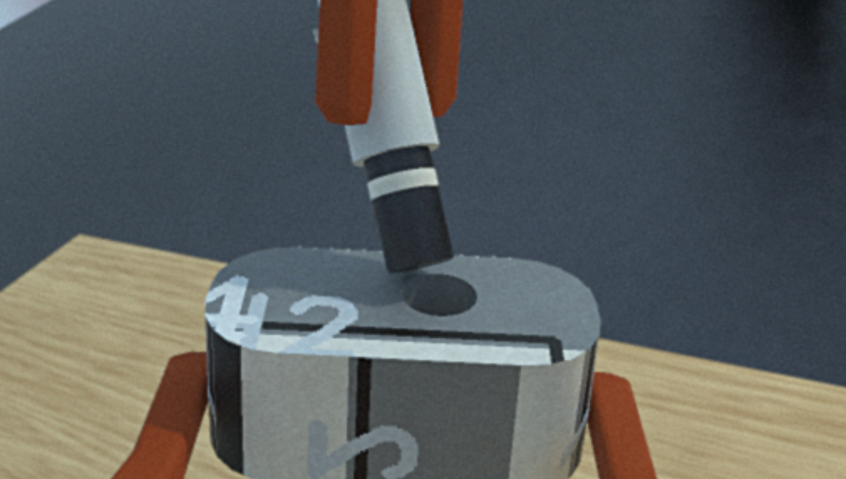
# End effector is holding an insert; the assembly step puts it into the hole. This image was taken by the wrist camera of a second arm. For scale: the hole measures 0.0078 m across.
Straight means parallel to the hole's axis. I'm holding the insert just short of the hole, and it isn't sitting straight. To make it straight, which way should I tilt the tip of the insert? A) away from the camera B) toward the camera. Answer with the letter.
A
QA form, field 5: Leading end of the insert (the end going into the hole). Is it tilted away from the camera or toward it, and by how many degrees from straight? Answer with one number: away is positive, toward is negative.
-36°
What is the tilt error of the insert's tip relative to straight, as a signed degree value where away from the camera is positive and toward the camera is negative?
-36°
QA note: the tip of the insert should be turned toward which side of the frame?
Left
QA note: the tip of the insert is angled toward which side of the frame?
Right
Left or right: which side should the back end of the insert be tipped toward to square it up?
Right
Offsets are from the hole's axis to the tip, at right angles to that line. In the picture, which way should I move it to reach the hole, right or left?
right
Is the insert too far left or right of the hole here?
left
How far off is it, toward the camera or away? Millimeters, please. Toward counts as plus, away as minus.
-1.6 mm
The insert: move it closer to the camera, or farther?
Closer
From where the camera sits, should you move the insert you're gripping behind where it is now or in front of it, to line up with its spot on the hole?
In front
